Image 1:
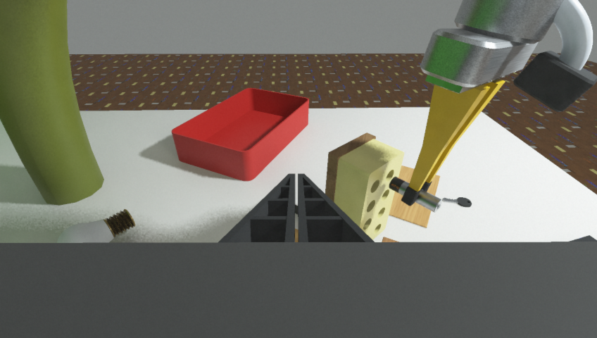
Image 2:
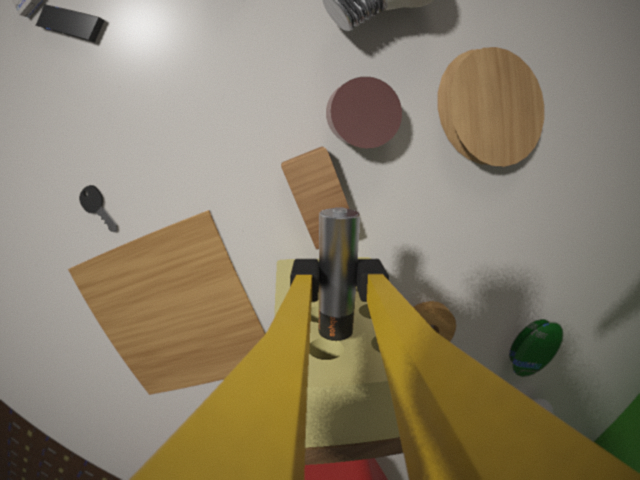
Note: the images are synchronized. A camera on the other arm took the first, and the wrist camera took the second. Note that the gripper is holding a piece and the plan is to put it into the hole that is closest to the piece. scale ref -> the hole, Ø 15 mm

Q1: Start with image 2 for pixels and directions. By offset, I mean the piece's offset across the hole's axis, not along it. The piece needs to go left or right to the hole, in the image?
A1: Left
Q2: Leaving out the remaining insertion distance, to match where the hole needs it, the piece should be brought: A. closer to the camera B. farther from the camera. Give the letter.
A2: A
